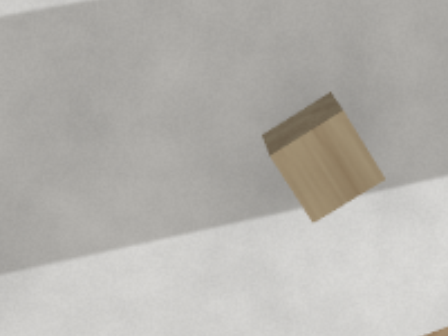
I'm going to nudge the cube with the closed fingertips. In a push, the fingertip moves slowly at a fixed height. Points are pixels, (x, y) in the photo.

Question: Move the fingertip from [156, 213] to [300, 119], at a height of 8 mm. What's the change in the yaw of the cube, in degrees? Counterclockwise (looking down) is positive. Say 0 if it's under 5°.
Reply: -33
